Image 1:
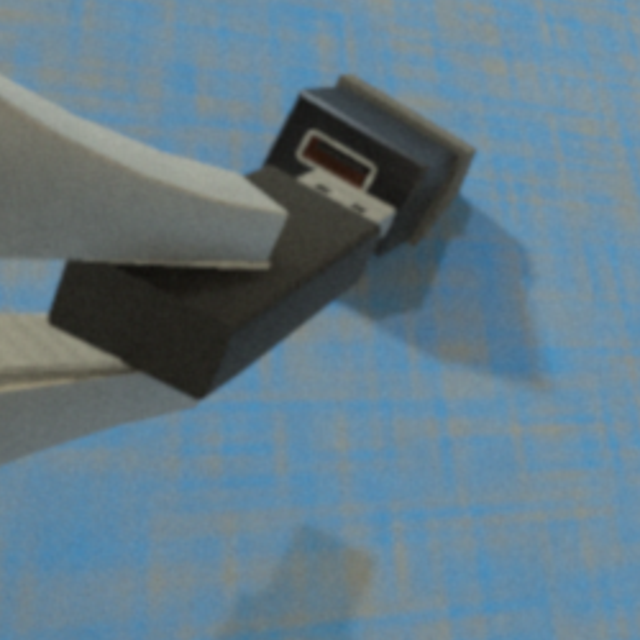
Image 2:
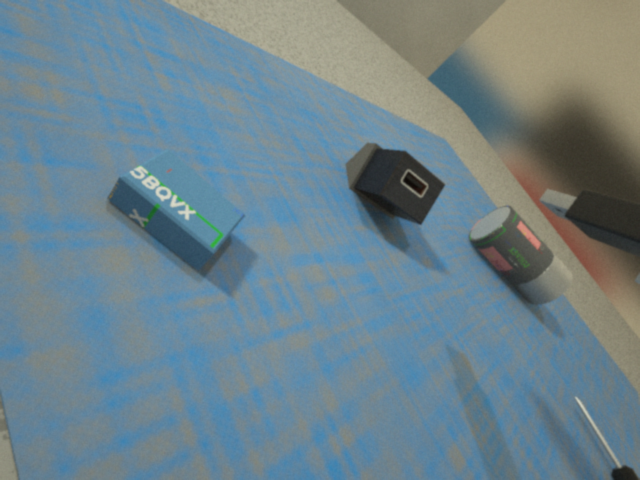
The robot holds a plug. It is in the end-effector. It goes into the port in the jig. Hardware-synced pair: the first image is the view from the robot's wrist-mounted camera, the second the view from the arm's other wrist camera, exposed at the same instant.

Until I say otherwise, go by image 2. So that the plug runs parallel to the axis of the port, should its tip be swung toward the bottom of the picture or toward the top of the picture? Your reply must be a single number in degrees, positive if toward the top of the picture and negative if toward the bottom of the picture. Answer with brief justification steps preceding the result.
Tip at [552, 202]
20 mm back along its center line: [611, 222]
If it were straight, that would be at [617, 215]
The difference has a component of 8.4 px toward the bottom of the picture
At about 3.64 px/mm, that's 8.4 / 3.64 = 2.3 mm
Its rear end leans asin(2.3 / 20) = 7° that way, so its tip points toward the top of the picture
So: -7
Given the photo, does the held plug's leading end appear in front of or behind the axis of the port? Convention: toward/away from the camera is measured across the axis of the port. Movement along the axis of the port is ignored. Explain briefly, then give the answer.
Image 2: tip at [552, 202], port at [414, 183]
Image 1: tip at [352, 202], port at [336, 162]
Let g be the gap along the axis, d the offset away from image 2's camera, and s the offset downward in image 2
s ≈ -2.8 mm
In image 2 it looks 44.5 mm out along the axis: 0.61 g + 0.79 d + 0.01 s = 44.5
In image 1 it looks -0.1 mm out along the axis: 0.35 g - 0.84 d + 0.41 s = -0.1
Solving: g = 48.5 mm, d = 18.9 mm
So: behind
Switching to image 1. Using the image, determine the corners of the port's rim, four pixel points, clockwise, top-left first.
[312, 132], [373, 168], [360, 191], [299, 155]
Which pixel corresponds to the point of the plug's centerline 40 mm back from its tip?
[191, 296]
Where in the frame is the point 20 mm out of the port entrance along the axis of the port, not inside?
[294, 174]
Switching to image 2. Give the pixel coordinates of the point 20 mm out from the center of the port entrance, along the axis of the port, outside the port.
[447, 190]
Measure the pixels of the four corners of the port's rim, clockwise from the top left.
[408, 170], [427, 186], [421, 196], [401, 181]
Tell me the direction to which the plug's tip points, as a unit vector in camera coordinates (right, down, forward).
[-0.31, -0.36, 0.88]
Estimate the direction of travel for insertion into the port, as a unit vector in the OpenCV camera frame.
[-0.40, -0.26, 0.88]
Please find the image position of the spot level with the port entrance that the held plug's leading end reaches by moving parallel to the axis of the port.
[450, 183]
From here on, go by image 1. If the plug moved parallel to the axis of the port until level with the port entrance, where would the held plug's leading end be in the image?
[440, 165]
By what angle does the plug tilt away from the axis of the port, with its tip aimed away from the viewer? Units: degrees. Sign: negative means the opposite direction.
-6
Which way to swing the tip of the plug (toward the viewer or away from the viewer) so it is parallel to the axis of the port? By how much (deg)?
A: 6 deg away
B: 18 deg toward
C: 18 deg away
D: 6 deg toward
A
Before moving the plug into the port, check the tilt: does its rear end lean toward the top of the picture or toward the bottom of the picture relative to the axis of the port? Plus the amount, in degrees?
down, 4 deg
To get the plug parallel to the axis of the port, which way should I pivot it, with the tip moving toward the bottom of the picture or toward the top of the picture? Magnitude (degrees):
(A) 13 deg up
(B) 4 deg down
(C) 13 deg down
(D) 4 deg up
B
